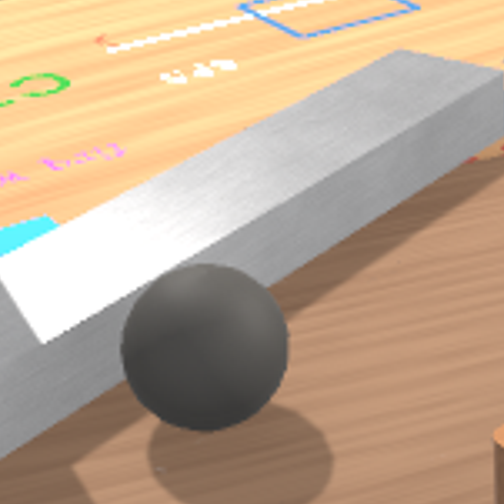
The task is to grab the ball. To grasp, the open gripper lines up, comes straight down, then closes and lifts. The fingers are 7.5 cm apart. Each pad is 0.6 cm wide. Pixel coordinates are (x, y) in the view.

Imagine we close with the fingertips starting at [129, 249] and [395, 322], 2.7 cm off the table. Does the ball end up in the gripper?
No.
